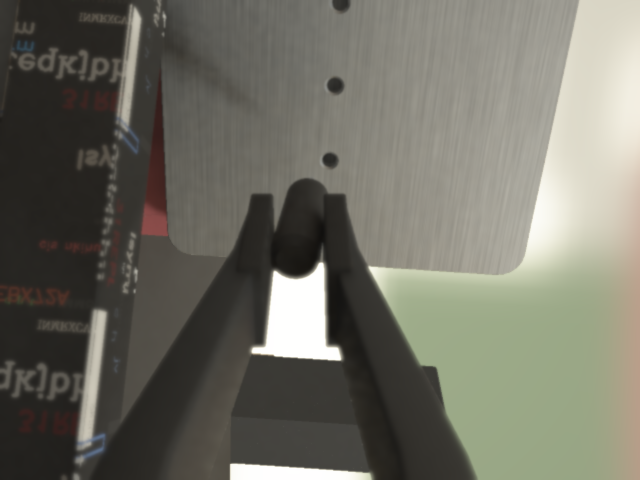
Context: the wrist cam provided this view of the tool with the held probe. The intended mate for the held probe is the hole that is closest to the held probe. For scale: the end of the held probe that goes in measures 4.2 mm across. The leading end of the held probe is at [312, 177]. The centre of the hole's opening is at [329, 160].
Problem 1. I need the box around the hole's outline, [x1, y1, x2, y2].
[321, 153, 336, 167]
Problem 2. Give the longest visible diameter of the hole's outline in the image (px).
15 px
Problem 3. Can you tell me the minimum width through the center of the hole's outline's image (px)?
14 px
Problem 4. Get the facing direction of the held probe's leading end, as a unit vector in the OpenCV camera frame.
[0.07, -0.42, 0.91]
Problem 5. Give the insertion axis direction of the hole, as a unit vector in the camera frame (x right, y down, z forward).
[0.04, -0.44, 0.90]
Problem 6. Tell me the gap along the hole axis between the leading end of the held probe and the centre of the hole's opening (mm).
16.6 mm
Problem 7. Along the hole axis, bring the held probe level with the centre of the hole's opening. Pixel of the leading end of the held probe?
[314, 158]
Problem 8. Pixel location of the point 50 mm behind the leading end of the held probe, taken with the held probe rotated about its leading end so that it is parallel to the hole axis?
[303, 257]
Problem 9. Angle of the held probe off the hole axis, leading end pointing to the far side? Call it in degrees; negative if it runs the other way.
1
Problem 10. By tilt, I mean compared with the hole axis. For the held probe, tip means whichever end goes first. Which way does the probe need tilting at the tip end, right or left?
Left
